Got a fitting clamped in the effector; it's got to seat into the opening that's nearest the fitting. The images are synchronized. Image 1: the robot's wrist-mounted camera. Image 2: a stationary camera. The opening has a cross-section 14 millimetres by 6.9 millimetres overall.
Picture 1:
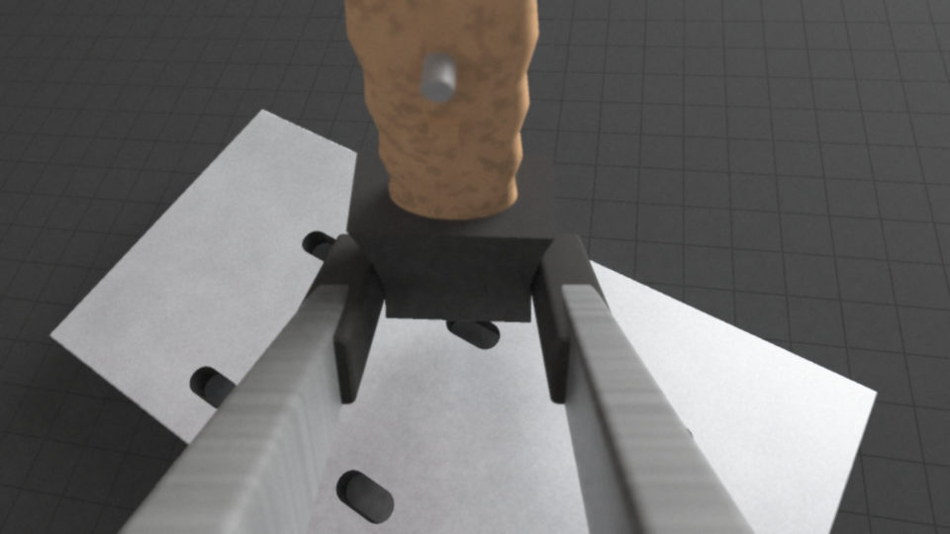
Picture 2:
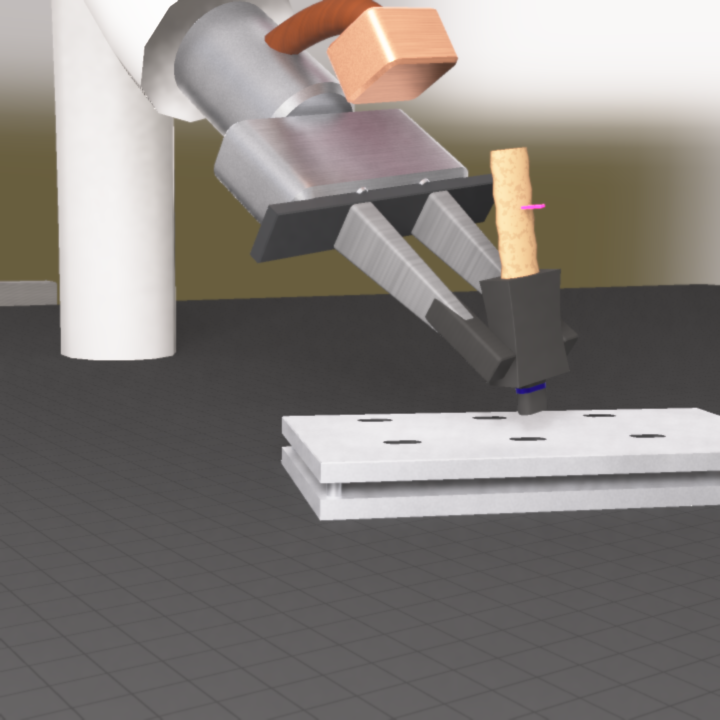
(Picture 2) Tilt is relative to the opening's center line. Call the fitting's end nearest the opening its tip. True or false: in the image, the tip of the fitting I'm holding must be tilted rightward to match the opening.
False
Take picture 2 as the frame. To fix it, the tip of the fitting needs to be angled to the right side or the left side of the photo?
It needs to be angled to the left side.
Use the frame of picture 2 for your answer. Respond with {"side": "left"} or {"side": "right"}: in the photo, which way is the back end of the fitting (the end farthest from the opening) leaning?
{"side": "left"}
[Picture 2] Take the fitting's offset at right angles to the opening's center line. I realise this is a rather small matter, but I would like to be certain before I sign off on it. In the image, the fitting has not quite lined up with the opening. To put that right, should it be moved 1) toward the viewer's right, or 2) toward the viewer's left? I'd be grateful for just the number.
2
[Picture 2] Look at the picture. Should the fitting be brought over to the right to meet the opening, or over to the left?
left
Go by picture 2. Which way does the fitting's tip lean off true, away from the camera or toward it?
Away
